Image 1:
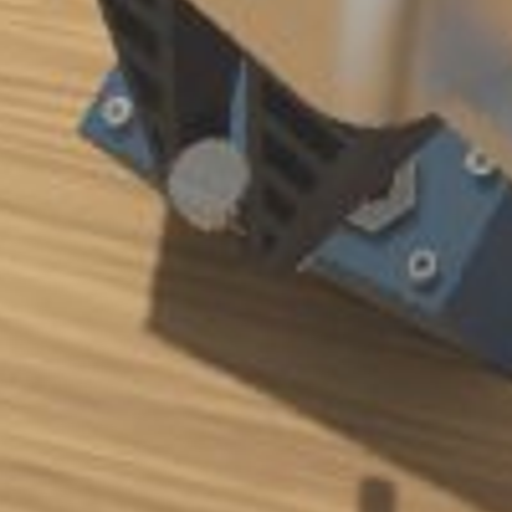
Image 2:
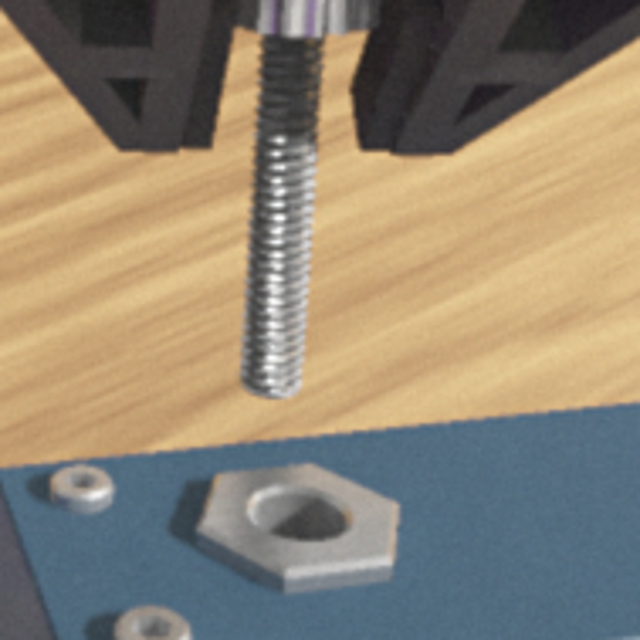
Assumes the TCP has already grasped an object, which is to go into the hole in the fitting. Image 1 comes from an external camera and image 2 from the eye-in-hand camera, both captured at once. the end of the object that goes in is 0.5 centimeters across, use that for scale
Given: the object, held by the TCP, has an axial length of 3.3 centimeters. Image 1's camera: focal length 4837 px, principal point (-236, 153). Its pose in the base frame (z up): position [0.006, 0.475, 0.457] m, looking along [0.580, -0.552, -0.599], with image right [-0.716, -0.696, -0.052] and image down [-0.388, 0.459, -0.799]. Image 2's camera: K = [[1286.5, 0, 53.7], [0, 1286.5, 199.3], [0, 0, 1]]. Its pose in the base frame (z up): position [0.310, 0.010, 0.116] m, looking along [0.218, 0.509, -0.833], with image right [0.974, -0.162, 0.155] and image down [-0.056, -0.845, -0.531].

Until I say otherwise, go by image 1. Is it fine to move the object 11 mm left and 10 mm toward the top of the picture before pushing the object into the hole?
No. That move goes the wrong way. Swing the object's back end 2° left, pivoting on its tip. Shift the object 11 mm right and 10 mm toward the top of the picture. Then slide it straight in.
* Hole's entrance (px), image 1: (372, 181)
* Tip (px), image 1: (296, 256)
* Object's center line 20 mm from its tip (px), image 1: (244, 210)
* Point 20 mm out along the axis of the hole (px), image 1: (317, 137)
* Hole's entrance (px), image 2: (299, 512)
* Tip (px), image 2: (269, 385)
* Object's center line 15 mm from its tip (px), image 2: (281, 205)
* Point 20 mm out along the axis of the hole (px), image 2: (323, 233)
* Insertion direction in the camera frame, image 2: [-0.01, 0.95, 0.31]
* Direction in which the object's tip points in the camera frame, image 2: [0.00, 0.94, 0.34]
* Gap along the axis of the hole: 2 mm
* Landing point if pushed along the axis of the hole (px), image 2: (268, 409)
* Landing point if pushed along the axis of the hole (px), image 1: (302, 260)

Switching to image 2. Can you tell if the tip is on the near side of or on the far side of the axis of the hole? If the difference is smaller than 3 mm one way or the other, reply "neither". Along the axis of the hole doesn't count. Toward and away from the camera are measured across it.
Far side

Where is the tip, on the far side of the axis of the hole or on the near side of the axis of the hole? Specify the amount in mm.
15 mm to the far side
